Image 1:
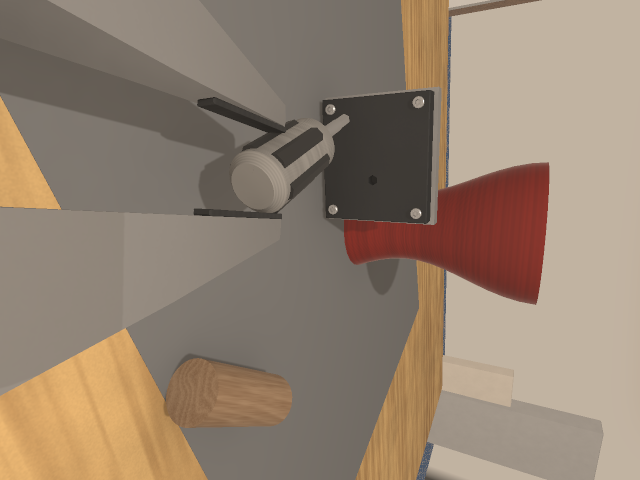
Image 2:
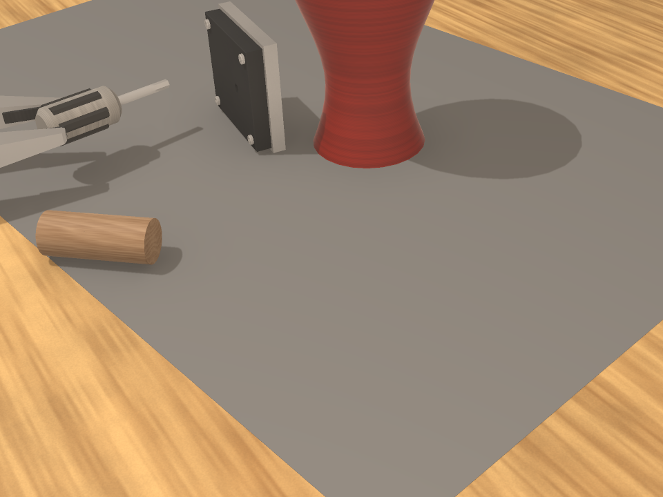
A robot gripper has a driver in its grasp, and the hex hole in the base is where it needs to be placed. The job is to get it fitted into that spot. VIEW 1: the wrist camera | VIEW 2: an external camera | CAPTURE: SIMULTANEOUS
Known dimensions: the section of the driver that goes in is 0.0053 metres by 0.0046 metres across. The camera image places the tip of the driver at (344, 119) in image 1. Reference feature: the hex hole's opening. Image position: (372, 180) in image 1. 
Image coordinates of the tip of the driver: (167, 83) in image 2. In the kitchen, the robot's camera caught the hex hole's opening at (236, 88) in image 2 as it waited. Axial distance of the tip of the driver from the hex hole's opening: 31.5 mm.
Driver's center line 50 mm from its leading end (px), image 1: (296, 155)
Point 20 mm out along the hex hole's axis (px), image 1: (359, 183)
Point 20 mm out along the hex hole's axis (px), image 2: (203, 96)
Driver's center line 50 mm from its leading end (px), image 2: (91, 110)
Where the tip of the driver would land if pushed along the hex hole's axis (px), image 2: (218, 71)
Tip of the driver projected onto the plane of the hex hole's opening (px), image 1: (368, 121)
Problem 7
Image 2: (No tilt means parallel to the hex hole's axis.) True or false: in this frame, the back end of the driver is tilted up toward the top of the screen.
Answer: False
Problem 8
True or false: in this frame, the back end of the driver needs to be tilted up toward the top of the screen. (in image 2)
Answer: True
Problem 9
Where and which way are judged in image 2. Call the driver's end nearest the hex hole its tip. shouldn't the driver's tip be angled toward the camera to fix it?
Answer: yes
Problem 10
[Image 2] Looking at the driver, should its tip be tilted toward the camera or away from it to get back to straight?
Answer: toward
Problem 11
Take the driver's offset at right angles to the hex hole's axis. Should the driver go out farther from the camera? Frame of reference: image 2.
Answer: No
